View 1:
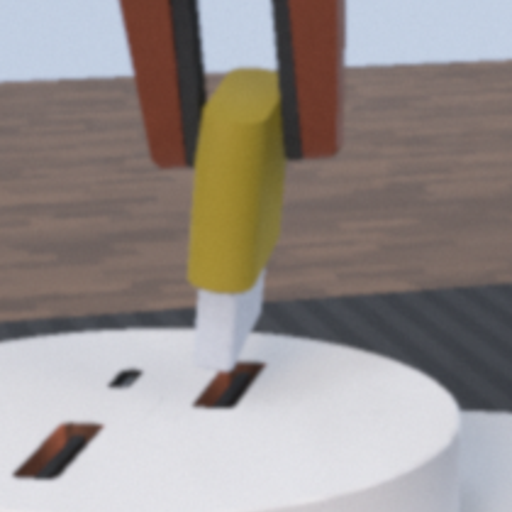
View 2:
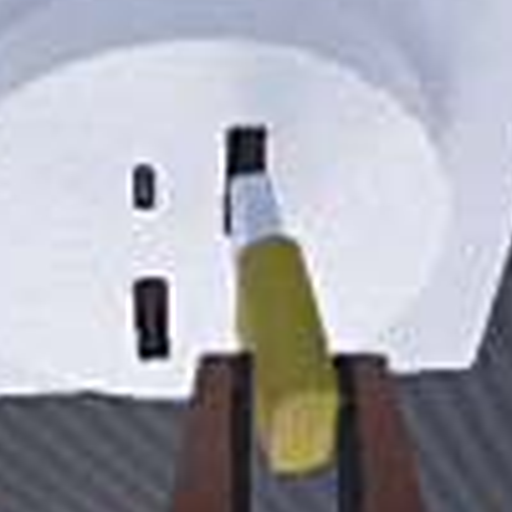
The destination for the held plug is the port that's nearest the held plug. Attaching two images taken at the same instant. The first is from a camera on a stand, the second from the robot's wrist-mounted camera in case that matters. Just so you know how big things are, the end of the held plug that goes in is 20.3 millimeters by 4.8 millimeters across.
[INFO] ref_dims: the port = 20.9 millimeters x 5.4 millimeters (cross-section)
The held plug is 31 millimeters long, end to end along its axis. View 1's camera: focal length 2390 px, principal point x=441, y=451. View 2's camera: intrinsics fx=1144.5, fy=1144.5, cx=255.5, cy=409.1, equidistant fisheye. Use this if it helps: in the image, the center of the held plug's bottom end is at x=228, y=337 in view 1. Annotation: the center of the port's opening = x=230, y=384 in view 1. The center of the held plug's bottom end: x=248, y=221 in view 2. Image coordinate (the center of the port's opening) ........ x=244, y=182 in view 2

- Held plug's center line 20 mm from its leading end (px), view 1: x=240, y=183
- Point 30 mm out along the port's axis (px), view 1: x=226, y=144
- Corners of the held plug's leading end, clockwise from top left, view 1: x=224, y=303, x=262, y=309, x=231, y=373, x=191, y=367
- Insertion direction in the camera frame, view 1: [-0.01, 0.95, 0.31]
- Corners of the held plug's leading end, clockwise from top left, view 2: x=231, y=176, x=269, y=170, x=264, y=261, x=230, y=267
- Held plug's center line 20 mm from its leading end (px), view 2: x=282, y=352
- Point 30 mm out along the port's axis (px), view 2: x=268, y=364
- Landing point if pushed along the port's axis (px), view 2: x=244, y=187
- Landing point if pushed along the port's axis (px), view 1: x=228, y=386
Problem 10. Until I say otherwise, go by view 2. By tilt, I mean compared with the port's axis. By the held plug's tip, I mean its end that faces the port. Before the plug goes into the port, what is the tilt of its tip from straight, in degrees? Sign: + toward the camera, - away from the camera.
+8°
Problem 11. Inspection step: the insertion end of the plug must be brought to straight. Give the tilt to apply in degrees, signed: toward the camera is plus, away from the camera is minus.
-8°
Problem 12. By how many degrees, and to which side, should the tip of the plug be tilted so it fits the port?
6° to the right
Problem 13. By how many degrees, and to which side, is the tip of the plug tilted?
6° to the left
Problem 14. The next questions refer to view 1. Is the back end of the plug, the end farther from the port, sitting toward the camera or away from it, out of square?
Toward the camera
